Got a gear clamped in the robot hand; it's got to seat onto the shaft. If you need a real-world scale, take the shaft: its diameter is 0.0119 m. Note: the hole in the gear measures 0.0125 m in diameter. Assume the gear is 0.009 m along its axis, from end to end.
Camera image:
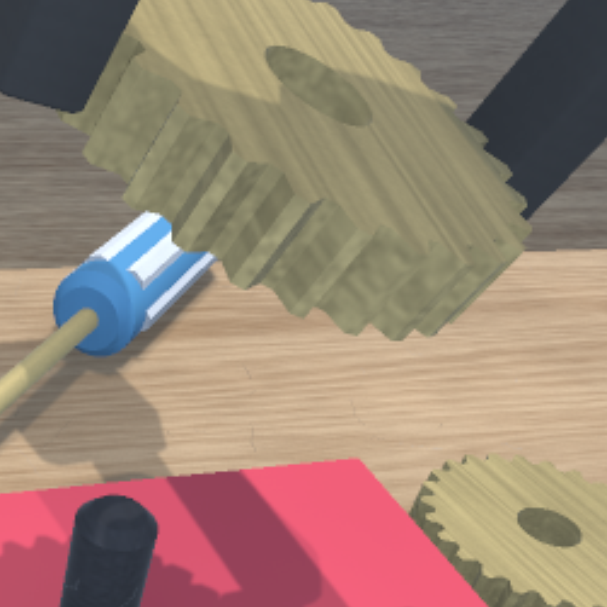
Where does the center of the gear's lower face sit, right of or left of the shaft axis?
right
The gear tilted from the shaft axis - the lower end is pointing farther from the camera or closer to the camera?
farther
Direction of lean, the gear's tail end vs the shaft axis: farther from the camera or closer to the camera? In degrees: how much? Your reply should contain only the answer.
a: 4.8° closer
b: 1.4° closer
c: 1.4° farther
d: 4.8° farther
a
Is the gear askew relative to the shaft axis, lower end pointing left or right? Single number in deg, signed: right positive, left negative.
-20.6
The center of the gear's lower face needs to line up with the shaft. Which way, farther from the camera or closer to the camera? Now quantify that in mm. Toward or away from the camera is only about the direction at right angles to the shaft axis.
2 mm farther
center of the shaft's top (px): [119, 512]
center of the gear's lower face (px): [263, 165]
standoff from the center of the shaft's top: 50 mm
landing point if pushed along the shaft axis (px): [168, 533]
